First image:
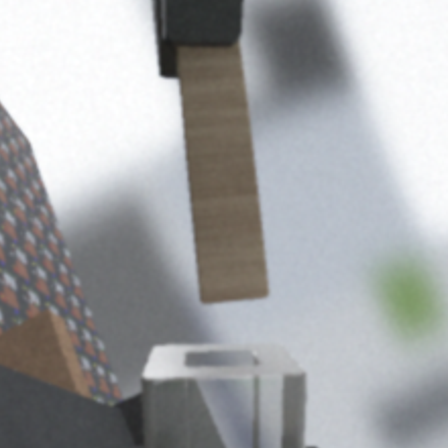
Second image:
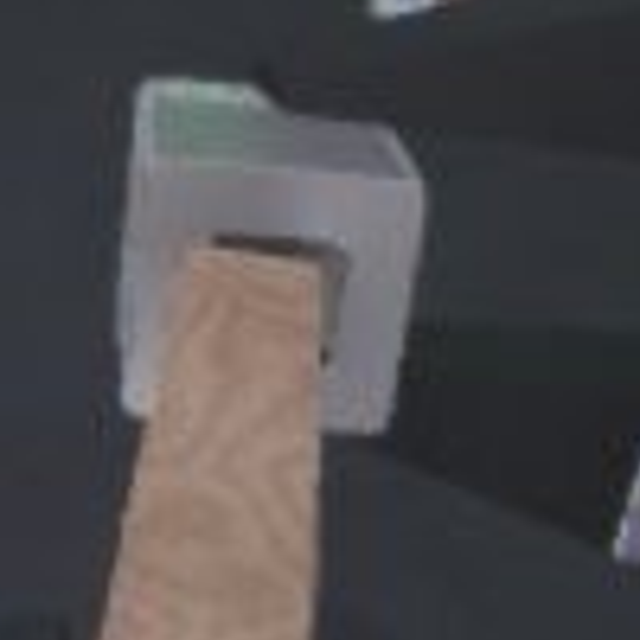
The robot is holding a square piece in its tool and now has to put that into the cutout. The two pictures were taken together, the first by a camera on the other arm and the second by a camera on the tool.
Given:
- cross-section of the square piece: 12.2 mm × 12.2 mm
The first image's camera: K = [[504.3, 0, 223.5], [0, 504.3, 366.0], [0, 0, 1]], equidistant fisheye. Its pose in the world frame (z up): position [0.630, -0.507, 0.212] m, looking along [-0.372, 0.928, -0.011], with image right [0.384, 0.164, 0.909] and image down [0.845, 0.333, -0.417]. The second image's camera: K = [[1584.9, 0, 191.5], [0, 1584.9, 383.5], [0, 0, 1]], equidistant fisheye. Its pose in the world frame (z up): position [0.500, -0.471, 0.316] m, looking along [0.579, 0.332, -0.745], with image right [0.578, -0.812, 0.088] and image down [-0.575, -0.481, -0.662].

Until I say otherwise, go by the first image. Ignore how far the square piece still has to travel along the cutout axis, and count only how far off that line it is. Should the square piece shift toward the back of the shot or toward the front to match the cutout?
Toward the front
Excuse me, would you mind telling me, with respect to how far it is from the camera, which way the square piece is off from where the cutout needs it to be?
Too far from the camera
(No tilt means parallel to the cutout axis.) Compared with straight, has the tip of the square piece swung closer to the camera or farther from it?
closer
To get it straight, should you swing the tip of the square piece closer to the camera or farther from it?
farther
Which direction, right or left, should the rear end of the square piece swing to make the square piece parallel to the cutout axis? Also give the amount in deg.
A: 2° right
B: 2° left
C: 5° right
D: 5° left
C
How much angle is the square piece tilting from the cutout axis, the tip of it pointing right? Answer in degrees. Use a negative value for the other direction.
5
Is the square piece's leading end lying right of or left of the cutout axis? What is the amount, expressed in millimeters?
Right, 2.4 mm
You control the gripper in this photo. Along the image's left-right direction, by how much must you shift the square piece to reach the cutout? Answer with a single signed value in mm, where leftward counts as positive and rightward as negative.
+2.4 mm
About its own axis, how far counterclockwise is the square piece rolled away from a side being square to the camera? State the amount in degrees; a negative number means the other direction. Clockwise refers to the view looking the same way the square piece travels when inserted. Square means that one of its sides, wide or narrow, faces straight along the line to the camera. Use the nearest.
4
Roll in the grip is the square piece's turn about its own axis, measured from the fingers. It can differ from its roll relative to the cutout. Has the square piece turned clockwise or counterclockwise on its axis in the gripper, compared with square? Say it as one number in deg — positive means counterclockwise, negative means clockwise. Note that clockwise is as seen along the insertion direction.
-7
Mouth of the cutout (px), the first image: (220, 357)
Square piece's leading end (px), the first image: (233, 301)
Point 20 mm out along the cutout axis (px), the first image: (219, 245)
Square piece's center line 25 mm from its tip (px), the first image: (219, 169)
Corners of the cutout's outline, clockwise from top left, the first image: (185, 351), (252, 349), (261, 365), (184, 367)
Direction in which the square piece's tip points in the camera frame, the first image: [0.10, 0.99, 0.12]
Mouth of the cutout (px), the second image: (272, 302)
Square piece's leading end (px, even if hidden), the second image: (245, 313)
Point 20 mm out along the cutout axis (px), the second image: (295, 394)
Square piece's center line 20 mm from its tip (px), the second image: (231, 429)
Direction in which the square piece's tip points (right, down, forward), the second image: [0.08, -0.48, 0.87]
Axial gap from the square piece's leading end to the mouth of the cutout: 9.7 mm
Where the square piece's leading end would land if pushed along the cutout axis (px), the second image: (237, 273)
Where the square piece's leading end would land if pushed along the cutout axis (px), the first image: (234, 353)
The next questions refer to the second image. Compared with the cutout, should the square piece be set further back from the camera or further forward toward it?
Further back
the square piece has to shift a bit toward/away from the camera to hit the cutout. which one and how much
away, 3.7 mm
